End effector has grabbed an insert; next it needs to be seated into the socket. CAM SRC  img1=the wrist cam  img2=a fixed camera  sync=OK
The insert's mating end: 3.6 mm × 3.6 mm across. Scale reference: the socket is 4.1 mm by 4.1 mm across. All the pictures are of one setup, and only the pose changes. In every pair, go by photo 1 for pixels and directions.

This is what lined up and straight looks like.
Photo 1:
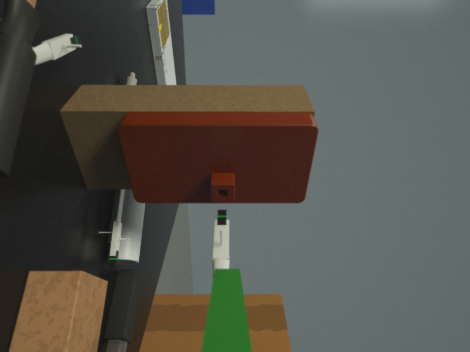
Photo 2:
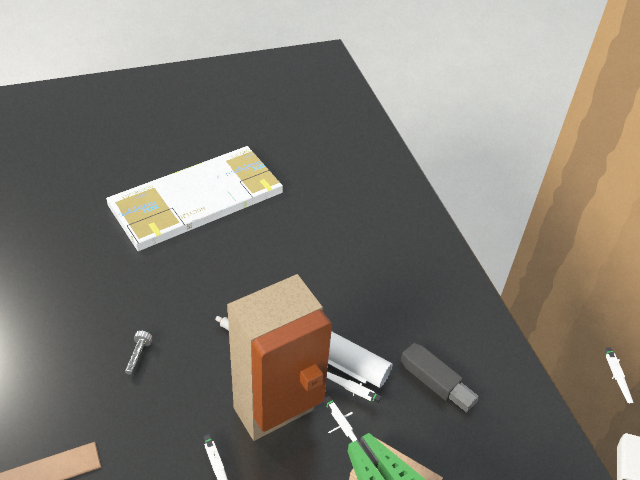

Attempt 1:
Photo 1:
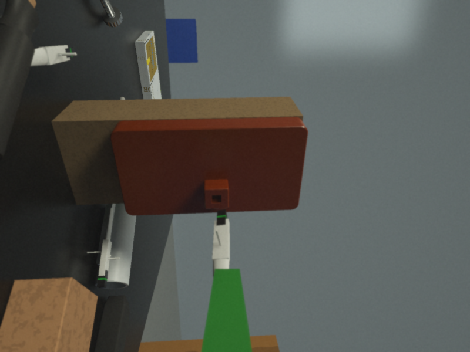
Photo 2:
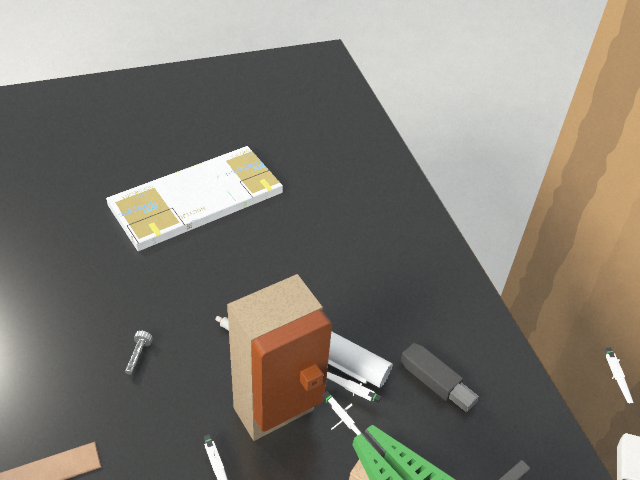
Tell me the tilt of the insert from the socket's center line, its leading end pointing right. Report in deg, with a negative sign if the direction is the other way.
3
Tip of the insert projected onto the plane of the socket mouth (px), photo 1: [221, 199]

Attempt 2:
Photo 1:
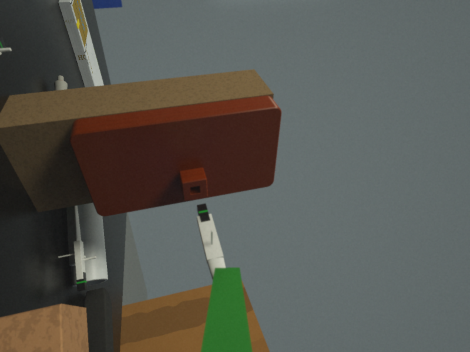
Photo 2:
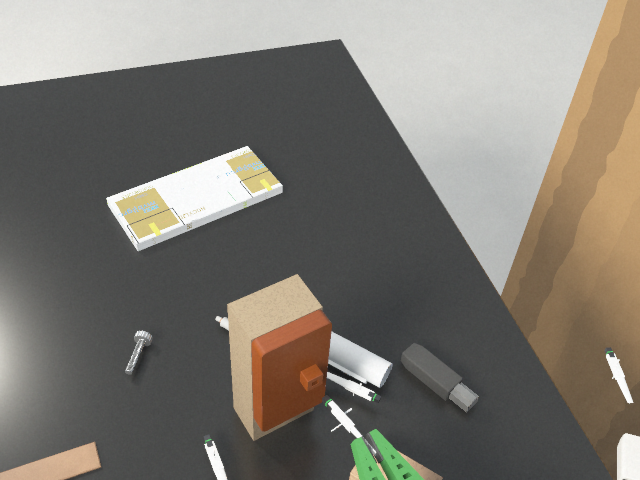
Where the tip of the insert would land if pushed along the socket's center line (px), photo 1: [196, 188]
